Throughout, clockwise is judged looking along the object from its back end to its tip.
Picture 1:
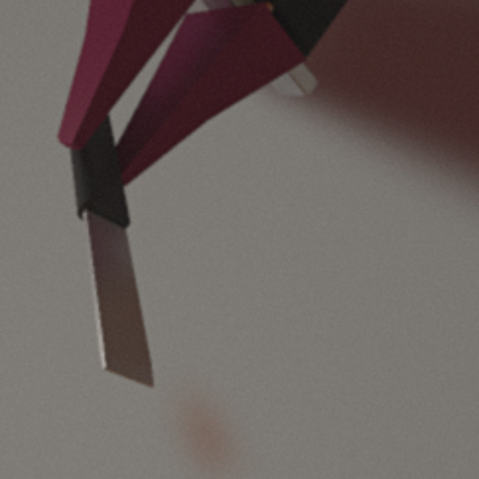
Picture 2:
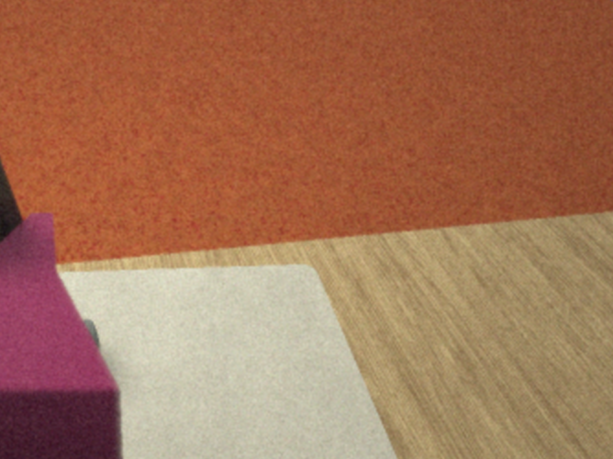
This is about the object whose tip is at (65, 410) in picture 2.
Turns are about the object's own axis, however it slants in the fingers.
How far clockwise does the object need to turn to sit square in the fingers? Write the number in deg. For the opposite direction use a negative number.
-12
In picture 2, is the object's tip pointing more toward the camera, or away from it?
away
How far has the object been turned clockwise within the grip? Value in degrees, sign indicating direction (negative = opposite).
12
